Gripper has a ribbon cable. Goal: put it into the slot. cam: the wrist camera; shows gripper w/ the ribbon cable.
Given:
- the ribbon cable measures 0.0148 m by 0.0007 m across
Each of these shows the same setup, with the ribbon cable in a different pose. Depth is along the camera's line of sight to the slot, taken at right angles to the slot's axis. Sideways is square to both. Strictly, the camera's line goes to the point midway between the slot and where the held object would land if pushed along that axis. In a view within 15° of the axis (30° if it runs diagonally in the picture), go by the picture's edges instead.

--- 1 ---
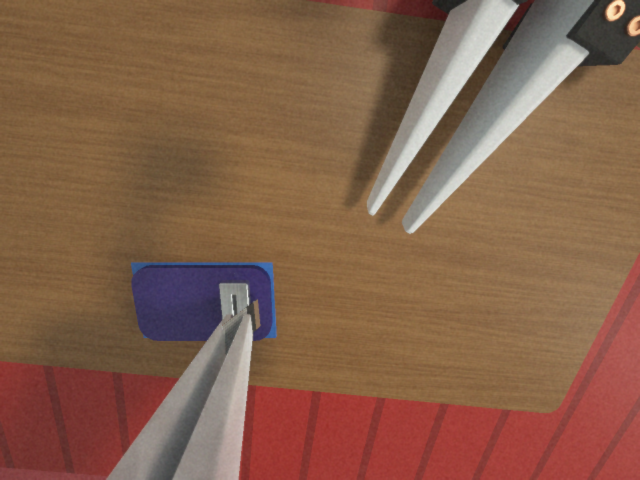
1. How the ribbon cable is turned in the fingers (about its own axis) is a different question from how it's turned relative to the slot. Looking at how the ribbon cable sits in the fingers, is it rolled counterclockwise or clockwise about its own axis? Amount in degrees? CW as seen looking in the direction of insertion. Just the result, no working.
3° counterclockwise
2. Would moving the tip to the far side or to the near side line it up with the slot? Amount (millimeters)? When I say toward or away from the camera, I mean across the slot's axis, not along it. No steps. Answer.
6.9 mm to the far side
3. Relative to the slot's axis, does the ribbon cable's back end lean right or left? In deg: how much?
19° left
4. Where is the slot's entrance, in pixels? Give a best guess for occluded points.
[234, 308]

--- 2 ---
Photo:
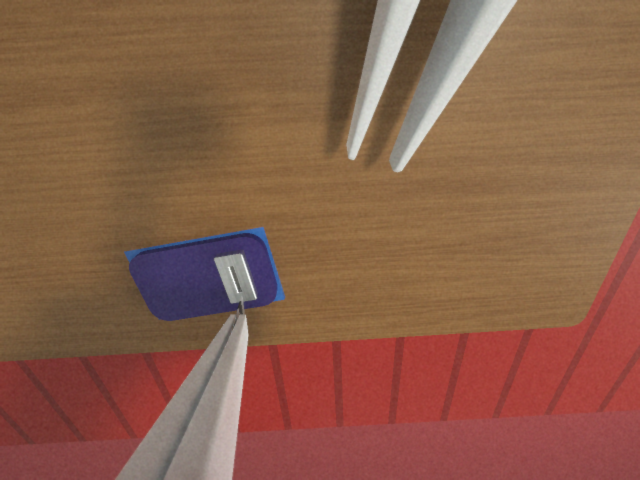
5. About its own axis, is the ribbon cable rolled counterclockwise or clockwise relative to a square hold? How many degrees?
0°
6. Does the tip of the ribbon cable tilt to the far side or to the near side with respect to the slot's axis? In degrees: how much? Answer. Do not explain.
1° to the far side
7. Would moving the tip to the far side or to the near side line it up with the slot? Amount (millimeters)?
8.0 mm to the near side
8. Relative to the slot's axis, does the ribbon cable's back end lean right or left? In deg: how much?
2° right
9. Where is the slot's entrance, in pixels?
[235, 279]

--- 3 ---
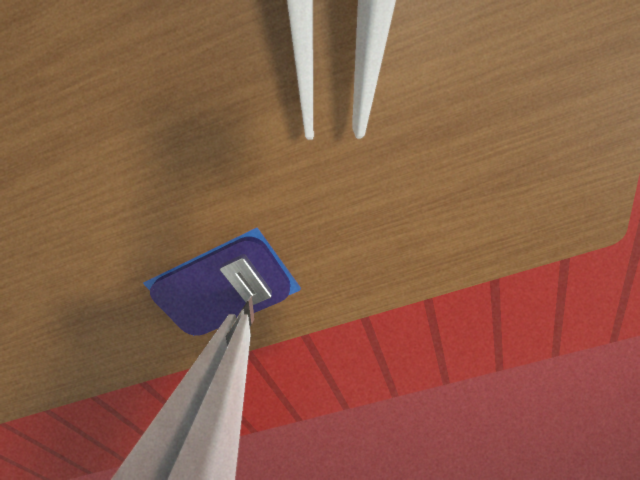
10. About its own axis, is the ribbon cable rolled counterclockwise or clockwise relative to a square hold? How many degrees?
0°
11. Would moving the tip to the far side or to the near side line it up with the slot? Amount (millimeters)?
3.3 mm to the near side
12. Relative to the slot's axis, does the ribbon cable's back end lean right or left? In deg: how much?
12° left
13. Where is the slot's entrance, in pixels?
[246, 283]

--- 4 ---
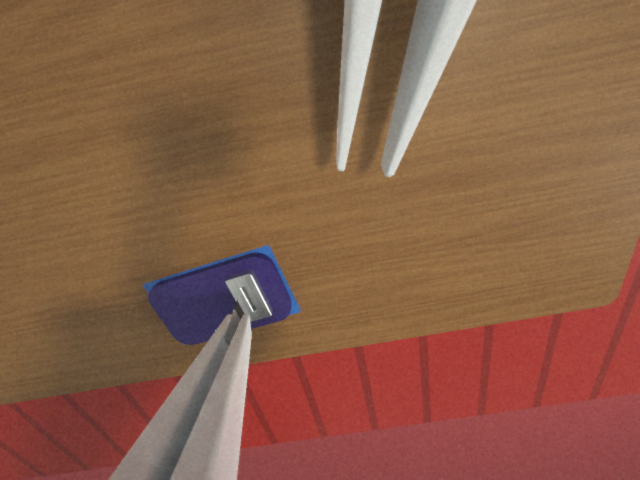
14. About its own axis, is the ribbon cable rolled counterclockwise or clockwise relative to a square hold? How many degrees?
19° counterclockwise
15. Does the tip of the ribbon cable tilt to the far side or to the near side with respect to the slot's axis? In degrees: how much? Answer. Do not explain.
1° to the far side
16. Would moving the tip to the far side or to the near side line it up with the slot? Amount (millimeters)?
0.5 mm to the far side
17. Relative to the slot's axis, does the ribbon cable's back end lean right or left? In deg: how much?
0°
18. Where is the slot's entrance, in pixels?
[248, 299]

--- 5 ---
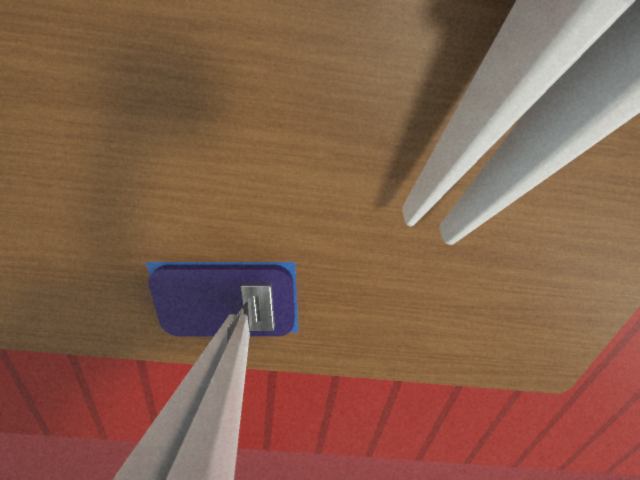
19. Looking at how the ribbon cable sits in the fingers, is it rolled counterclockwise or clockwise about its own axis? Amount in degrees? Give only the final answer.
1° clockwise
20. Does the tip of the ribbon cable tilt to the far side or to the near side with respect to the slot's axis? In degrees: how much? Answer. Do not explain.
6° to the far side
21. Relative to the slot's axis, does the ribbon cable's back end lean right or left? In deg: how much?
10° left
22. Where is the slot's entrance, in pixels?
[257, 309]
